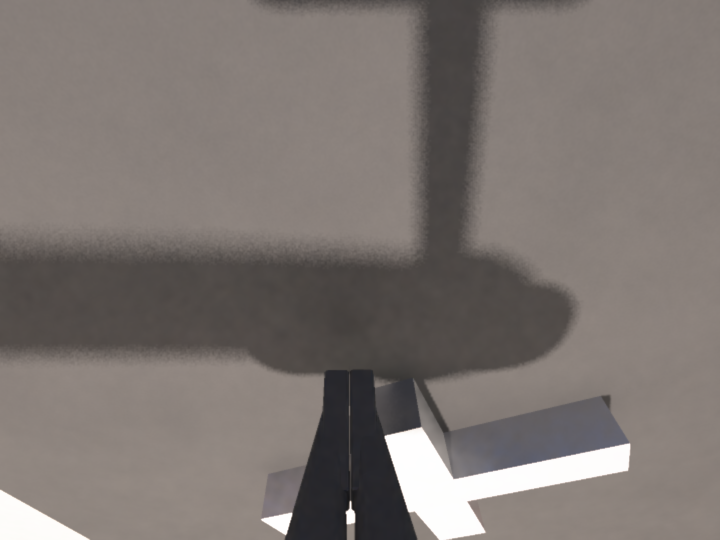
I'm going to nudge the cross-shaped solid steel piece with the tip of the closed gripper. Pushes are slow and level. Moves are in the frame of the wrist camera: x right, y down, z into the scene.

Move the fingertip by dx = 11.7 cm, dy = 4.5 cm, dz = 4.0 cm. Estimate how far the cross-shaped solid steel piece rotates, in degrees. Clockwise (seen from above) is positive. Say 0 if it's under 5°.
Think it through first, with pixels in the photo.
The push goes from (349, 382) to (613, 455).
In the photo, it goes mostly right.
The center of mass is at (428, 472). Projected to the push's height, it's at (430, 483).
The push's line passes above the center of mass.
Pushing right, above the center of mass, turns it clockwise.
Answer: 31
